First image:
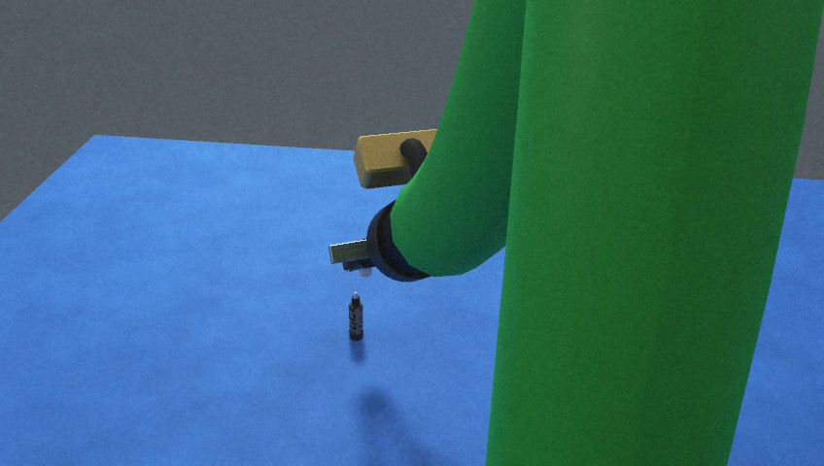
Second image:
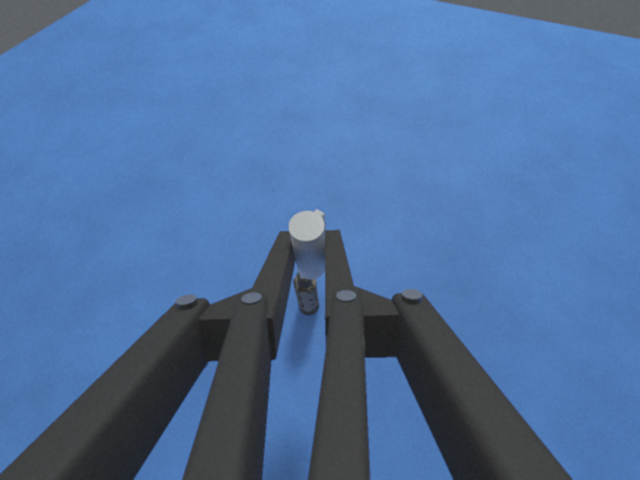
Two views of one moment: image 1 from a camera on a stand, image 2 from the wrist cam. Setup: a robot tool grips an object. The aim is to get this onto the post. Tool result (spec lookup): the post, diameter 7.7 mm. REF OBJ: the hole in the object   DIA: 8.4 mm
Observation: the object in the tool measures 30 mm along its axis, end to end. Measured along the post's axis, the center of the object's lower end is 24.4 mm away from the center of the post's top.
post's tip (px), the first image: (355, 292)

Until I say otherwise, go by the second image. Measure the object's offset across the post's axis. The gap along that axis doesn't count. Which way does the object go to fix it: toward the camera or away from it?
Away from the camera, 11 mm.
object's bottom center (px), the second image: (311, 266)

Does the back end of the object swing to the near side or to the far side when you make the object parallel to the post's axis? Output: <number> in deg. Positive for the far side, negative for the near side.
0
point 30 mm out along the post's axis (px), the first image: (355, 263)

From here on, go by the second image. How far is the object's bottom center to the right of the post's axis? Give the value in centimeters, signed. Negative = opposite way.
+0.4
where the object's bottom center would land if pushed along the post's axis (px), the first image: (365, 297)
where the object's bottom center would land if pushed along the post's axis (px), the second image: (314, 290)
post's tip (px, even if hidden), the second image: (302, 270)
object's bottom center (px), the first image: (365, 273)
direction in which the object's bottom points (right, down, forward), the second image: [0.02, 0.53, 0.85]
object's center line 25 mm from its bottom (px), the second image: (307, 233)
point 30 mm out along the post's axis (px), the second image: (297, 238)
